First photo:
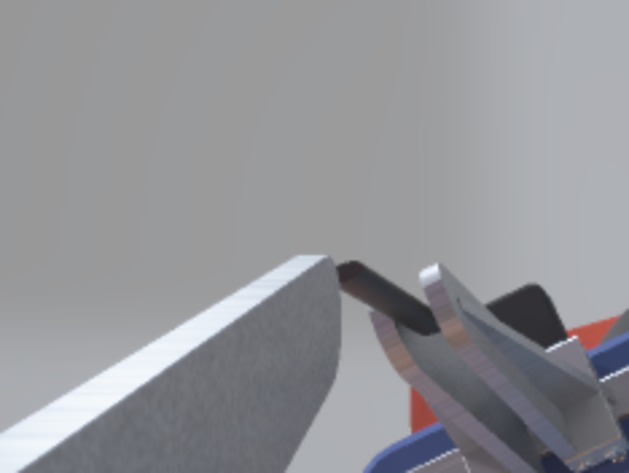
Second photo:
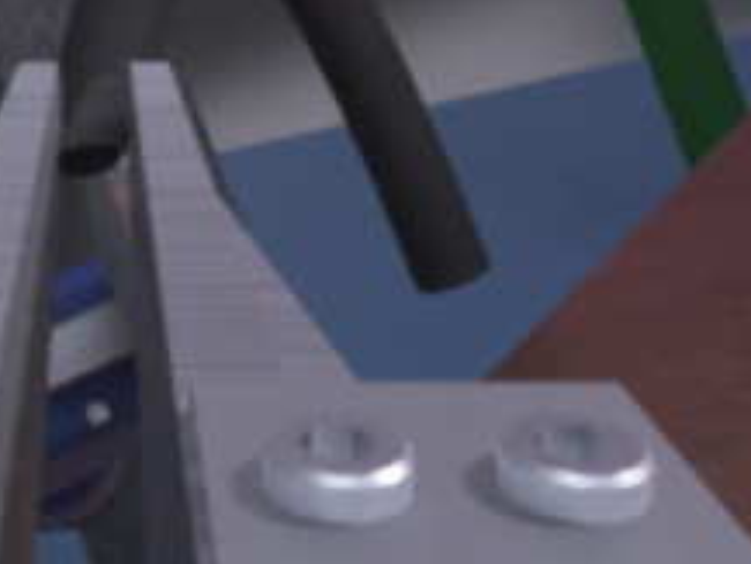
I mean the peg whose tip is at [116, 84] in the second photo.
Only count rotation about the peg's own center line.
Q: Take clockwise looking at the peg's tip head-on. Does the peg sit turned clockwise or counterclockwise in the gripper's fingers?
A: Clockwise
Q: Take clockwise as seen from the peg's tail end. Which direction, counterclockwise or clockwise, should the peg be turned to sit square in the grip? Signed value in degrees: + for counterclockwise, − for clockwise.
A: -10
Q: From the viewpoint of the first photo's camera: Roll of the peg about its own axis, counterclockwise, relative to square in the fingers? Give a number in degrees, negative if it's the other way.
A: -10
